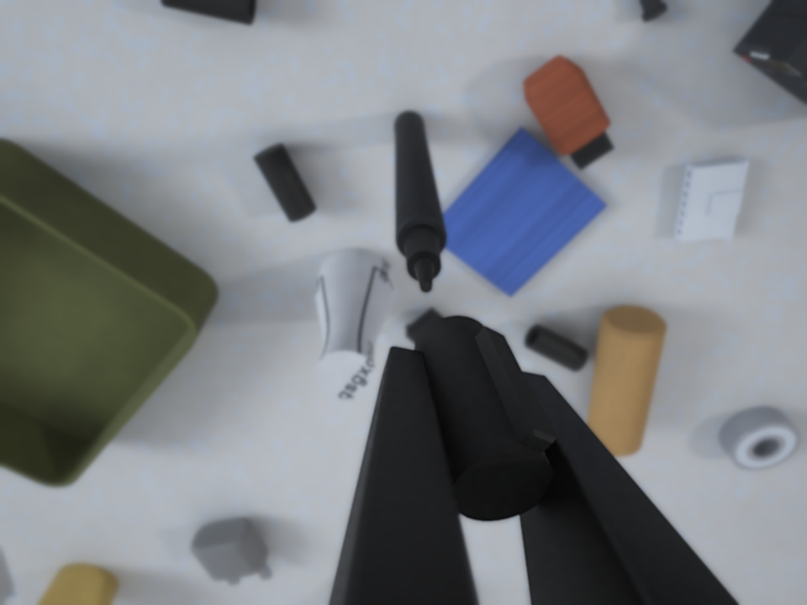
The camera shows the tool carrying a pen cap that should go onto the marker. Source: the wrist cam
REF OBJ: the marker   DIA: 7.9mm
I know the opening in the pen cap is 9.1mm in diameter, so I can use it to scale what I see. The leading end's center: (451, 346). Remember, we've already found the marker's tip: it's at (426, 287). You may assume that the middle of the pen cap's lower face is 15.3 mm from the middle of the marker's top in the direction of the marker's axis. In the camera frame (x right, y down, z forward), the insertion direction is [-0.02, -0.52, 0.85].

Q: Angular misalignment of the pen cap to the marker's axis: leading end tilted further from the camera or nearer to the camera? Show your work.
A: If it were straight, the pen cap would be seen about 37° from end-on
It's seen about 40° from end-on
Its back end leans 40 - 37 = 3° further from the camera, so its leading end points nearer to the camera
So: nearer
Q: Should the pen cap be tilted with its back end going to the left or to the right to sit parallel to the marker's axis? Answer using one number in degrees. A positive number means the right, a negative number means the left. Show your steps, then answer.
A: Leading end at (451, 346)
20 mm back along its center line: (484, 437)
If it were straight, that would be at (465, 435)
The difference has a component of 18.3 px to the right
At about 7.55 px/mm, that's 18.3 / 7.55 = 2.4 mm
Its back end leans asin(2.4 / 20) = 7° that way, so its leading end points to the left
So: -7
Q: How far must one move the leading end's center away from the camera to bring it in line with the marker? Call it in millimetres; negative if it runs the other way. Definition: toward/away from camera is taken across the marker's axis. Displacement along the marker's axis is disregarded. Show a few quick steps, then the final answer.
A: Leading end at (451, 346), marker at (426, 287)
Gap along the axis ≈ 15.3 mm
Pushed straight on, it lands at (444, 298)
Its miss has a component of 13.0 px further from the camera
Scale that way ≈ 4.58 px/mm
Offset = 13.0 / 4.58 = 2.8 mm
So: -2.8
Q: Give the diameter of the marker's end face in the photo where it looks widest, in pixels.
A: 13 px
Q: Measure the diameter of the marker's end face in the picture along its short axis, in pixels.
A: 11 px
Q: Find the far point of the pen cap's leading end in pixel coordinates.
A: (454, 374)
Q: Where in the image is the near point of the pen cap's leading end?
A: (448, 315)
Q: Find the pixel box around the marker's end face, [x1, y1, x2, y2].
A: [419, 282, 432, 293]
